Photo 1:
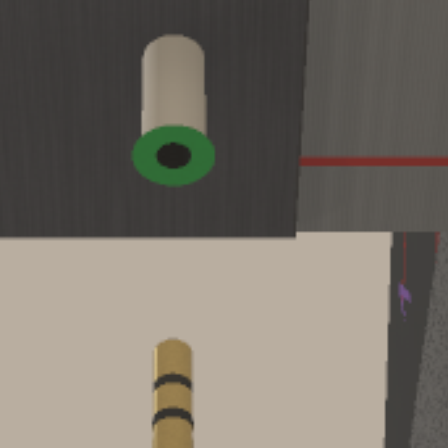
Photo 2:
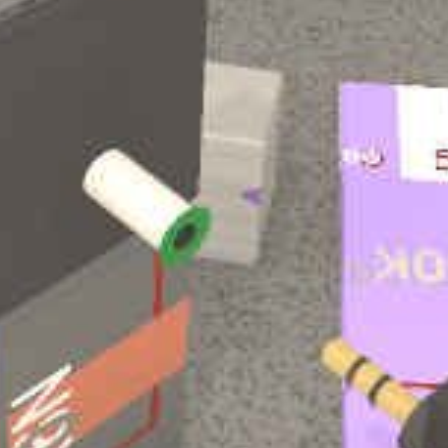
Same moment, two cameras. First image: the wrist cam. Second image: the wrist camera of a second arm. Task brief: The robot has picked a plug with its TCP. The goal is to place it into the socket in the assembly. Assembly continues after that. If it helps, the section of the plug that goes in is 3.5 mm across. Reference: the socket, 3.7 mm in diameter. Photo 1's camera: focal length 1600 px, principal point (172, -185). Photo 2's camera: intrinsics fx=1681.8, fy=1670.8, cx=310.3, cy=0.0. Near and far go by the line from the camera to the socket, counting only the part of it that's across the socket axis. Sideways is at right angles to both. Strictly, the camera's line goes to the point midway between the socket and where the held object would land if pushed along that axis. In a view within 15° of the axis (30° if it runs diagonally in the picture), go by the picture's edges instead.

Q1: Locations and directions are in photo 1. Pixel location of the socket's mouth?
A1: (173, 155)
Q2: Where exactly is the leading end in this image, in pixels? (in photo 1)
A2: (172, 347)
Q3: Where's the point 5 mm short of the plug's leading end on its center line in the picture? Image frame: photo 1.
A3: (172, 394)
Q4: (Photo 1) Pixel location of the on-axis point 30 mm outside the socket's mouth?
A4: (173, 401)
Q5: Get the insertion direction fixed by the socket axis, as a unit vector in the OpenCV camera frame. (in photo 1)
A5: [0.00, -0.54, 0.84]
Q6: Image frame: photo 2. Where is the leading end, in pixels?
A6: (329, 348)
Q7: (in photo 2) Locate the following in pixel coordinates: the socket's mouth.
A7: (185, 236)
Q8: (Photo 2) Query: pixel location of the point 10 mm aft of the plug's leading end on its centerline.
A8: (394, 399)
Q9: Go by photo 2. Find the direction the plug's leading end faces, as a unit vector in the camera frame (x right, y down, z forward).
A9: [-0.72, -0.46, 0.52]
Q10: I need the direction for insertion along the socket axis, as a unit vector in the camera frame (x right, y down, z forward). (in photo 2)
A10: [-0.72, -0.46, 0.52]
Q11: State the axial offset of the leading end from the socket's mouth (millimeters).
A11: 24.2
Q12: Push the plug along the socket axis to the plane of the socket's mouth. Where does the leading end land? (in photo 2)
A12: (185, 235)
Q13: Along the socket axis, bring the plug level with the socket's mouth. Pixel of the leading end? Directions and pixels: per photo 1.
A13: (172, 155)
